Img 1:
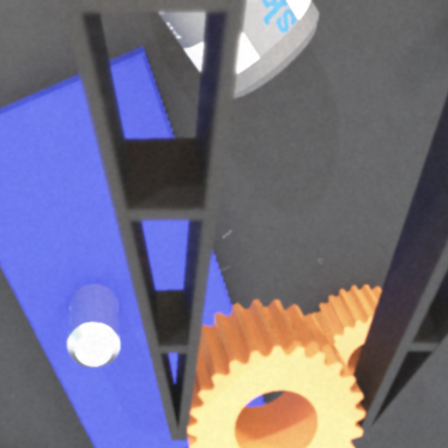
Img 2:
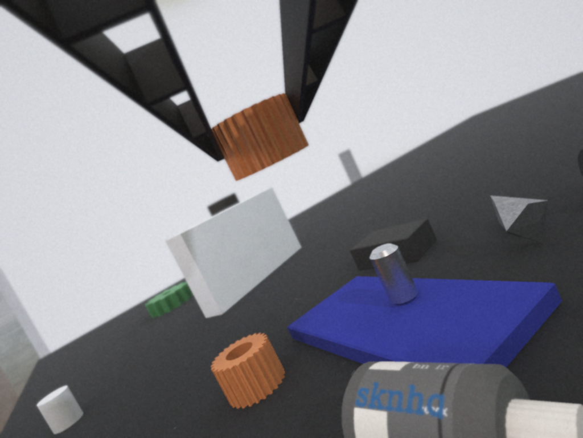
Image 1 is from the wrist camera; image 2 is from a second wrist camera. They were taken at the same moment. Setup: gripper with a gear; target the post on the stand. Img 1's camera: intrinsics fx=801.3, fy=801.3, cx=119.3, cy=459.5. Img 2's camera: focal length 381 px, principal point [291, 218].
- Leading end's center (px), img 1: [255, 373]
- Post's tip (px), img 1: [93, 350]
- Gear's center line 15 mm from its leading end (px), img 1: [270, 413]
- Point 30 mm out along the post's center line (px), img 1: [92, 415]
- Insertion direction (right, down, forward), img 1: [-0.02, -0.61, 0.79]
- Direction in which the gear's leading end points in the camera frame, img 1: [-0.03, -0.54, 0.84]
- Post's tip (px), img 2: [381, 248]
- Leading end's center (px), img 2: [272, 163]
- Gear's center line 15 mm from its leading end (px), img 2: [253, 124]
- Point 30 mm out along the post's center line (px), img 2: [354, 188]
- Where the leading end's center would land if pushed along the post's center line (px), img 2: [335, 295]
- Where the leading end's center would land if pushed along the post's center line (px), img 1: [221, 254]
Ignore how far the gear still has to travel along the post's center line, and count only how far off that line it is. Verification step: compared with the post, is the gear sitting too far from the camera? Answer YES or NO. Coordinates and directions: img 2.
NO
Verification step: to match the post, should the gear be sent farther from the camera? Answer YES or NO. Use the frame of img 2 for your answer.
YES
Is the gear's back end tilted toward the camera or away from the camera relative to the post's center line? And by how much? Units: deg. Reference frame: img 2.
Toward, 5°
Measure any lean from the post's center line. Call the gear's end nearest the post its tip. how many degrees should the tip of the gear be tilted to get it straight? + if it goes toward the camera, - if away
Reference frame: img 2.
+5°
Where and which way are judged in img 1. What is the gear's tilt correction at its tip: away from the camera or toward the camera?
The tip needs 5° toward the camera.
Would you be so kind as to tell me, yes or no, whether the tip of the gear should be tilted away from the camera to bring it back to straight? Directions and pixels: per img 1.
No
